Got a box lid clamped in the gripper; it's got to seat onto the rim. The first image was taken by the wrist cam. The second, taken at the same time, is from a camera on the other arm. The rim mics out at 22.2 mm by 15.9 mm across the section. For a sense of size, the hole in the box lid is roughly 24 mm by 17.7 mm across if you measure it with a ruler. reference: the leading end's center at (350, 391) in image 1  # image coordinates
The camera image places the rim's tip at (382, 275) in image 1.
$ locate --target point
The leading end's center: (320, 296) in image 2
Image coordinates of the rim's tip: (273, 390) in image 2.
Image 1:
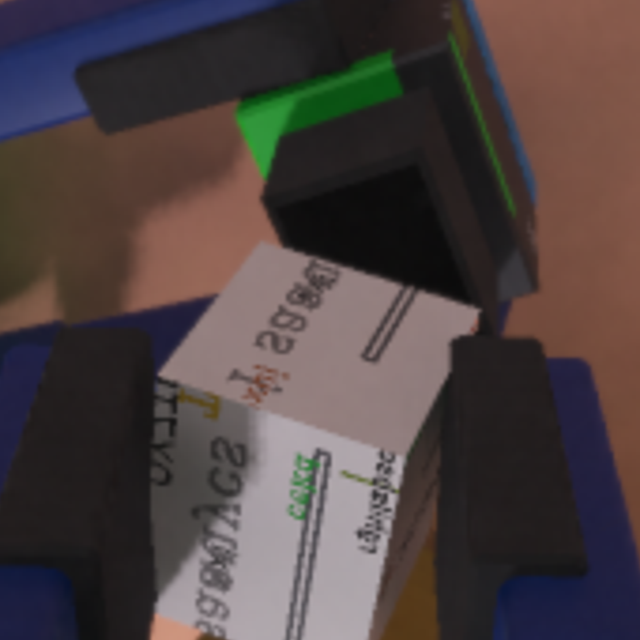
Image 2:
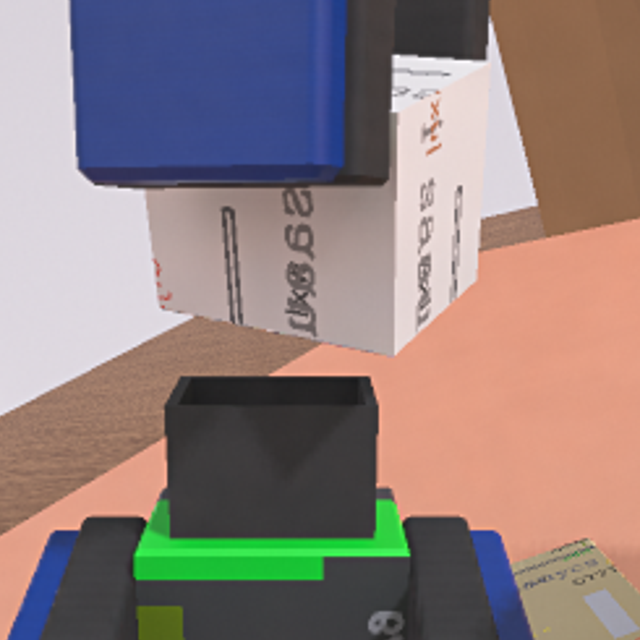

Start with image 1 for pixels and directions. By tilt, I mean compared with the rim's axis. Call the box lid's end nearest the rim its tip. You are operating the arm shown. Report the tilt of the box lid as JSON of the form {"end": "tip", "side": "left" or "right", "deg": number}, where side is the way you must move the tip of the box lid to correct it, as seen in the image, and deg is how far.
{"end": "tip", "side": "left", "deg": 14}

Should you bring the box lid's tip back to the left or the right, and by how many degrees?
The left, 14°

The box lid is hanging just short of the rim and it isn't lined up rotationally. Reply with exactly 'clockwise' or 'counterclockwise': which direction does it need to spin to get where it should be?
counterclockwise

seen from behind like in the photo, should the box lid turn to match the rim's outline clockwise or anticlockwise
anticlockwise

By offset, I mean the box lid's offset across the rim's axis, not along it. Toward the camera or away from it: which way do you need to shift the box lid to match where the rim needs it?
Toward

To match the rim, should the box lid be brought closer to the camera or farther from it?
Closer

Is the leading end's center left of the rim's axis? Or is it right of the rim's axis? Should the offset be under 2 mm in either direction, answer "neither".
neither

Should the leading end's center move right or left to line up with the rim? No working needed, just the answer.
Right

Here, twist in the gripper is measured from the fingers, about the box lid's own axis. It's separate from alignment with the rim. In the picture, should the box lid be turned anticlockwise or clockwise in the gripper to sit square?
anticlockwise

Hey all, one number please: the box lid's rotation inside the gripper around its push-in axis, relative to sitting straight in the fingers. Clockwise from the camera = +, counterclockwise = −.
7°

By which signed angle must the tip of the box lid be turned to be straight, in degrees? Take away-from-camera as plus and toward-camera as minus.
+5°

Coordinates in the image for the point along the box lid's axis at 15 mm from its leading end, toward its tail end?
(290, 492)

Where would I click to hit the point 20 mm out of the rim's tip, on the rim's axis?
(368, 390)

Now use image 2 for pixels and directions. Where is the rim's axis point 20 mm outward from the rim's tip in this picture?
(271, 198)

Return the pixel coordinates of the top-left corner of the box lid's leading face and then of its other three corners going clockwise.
(159, 310), (261, 246), (476, 282), (393, 359)

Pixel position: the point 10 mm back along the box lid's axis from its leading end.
(317, 198)

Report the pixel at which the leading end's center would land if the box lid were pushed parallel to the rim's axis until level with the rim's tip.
(319, 398)

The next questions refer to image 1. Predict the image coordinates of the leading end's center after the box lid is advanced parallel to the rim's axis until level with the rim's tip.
(359, 331)

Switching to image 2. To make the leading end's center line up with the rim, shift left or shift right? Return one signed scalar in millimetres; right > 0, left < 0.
-5.0

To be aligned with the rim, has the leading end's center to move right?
No

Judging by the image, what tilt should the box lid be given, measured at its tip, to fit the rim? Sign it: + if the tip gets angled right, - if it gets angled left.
-2°

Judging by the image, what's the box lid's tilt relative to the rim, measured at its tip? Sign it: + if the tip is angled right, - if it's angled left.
2°
